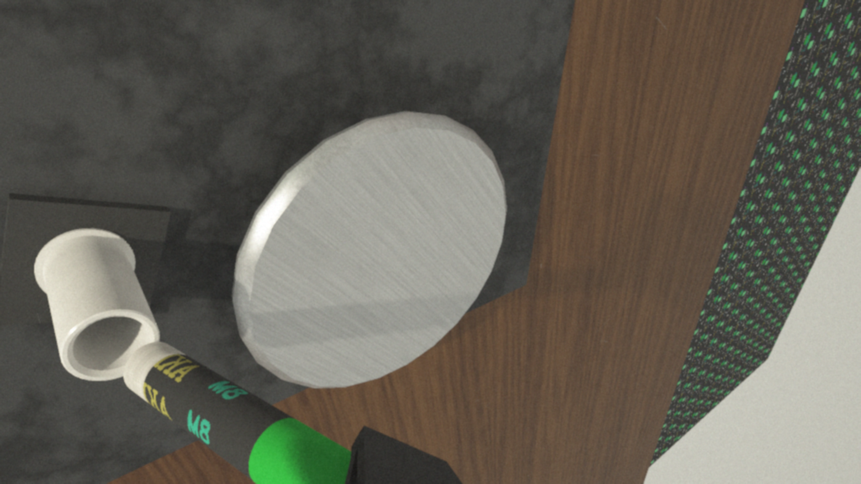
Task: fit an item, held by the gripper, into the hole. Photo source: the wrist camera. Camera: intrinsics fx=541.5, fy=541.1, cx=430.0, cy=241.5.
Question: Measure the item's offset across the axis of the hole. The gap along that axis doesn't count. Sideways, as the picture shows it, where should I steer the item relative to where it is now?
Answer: Further left
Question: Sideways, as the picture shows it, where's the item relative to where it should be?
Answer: Too far right
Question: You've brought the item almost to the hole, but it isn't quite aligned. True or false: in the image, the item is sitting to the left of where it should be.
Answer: False
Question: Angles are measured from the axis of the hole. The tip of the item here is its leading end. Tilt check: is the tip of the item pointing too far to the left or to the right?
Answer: left
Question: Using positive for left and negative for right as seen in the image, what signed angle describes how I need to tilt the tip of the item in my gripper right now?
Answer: -16°
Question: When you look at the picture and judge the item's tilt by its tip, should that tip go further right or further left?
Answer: The tip should go further right.
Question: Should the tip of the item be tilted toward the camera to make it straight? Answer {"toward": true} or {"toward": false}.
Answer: {"toward": true}
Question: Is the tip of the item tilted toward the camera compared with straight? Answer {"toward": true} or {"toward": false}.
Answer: {"toward": false}
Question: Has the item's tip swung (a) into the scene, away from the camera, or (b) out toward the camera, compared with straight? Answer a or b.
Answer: a
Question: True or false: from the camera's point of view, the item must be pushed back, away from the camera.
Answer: False
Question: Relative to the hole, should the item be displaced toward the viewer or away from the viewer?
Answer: Toward the viewer
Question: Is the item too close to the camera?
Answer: No.
